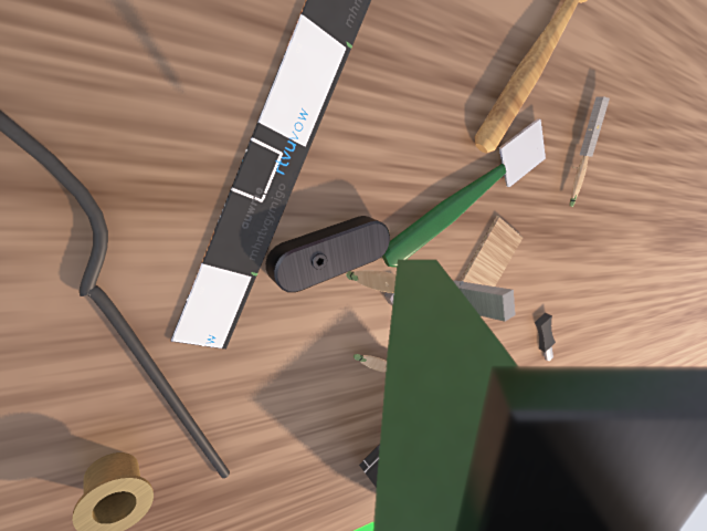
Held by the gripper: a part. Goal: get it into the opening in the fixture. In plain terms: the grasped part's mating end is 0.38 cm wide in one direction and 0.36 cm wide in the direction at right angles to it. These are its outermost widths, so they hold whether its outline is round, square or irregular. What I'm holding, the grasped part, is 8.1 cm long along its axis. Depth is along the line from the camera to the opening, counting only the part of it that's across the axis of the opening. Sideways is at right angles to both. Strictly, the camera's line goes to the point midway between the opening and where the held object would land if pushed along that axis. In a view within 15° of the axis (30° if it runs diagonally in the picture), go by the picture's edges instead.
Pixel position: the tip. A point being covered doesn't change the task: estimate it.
(347, 274)
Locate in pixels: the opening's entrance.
(320, 261)
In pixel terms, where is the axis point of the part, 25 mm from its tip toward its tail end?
(384, 281)
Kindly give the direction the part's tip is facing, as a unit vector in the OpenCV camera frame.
[-0.61, -0.10, 0.79]
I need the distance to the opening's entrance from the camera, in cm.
21.3 cm
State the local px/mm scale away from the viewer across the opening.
1.6
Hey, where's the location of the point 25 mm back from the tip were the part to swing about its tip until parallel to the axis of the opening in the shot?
(378, 296)
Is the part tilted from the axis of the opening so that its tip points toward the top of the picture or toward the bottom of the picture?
down
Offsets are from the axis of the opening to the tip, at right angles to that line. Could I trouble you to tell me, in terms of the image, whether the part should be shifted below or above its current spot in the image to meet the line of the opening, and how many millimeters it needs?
Below, 2.5 mm
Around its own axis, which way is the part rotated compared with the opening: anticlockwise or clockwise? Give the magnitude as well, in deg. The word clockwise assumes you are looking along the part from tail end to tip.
Unclear from this view: probably between 41° clockwise and 1° anticlockwise. I'd look again from closer, or from another side.
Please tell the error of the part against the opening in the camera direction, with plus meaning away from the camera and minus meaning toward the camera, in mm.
-3.5 mm
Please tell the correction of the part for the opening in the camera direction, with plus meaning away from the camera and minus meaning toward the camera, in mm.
+3.5 mm
